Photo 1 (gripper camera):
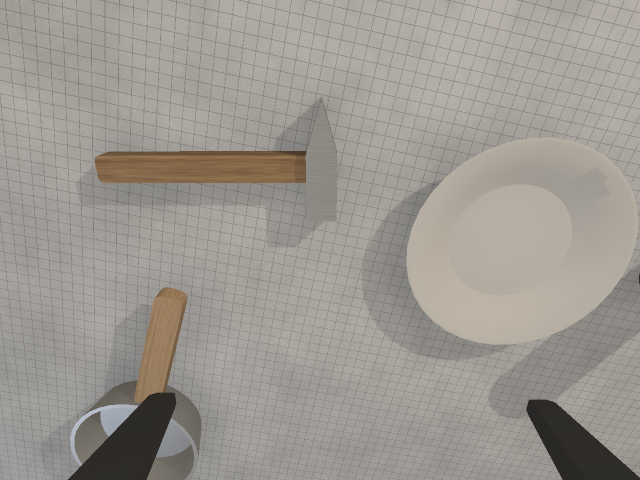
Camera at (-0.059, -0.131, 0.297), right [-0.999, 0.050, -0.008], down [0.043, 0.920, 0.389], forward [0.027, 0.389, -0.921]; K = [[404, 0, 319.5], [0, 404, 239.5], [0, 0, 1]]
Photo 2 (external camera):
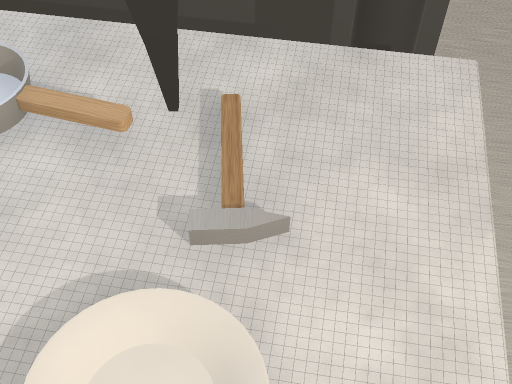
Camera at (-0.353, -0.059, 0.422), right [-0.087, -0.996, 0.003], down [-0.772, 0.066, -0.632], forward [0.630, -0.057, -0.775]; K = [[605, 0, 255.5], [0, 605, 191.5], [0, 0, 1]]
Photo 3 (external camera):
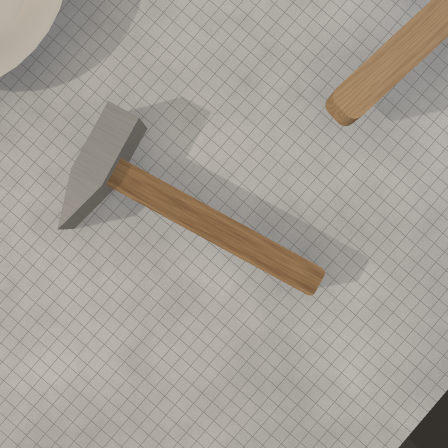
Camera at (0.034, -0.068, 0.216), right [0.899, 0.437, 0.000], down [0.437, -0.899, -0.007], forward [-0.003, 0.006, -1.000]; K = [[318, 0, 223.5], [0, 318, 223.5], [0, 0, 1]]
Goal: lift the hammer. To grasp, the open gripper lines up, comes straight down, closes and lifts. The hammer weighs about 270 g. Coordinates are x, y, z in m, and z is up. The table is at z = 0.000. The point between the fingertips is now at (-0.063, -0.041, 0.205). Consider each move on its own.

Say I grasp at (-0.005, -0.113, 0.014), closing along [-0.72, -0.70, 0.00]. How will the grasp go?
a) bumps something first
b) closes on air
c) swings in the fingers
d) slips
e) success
a

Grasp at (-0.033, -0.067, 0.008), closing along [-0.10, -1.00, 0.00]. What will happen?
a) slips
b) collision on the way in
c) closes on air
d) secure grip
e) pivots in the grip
d
